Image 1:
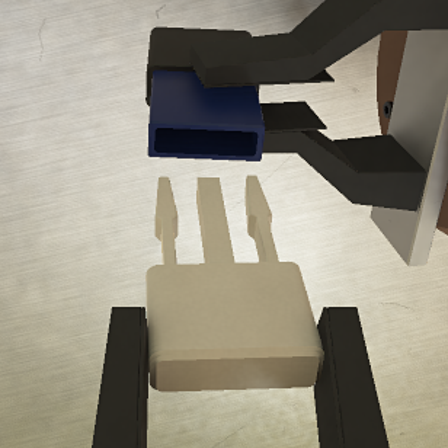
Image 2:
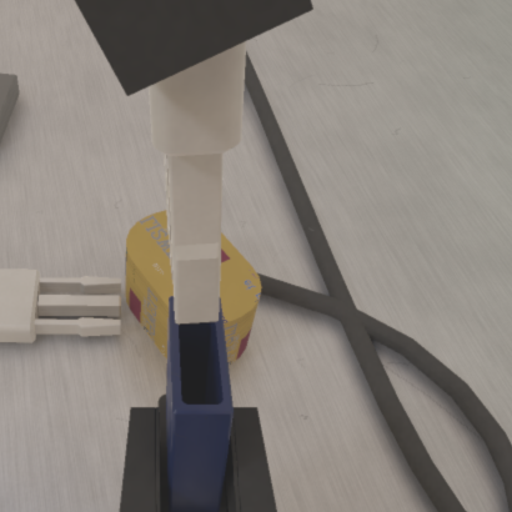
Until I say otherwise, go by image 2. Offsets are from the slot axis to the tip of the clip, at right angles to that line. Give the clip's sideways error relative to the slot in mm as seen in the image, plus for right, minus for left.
-1.8 mm
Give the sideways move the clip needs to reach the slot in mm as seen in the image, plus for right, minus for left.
+1.8 mm
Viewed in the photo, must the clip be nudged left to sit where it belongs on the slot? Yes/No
No
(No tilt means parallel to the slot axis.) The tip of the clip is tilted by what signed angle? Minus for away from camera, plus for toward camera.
-4°
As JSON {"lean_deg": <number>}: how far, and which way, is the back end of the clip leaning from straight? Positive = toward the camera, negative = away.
{"lean_deg": 4}
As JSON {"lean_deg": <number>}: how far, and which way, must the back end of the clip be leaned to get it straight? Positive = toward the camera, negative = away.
{"lean_deg": -4}
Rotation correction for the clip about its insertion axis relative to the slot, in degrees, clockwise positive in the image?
+2
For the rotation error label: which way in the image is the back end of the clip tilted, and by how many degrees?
Left, 3°
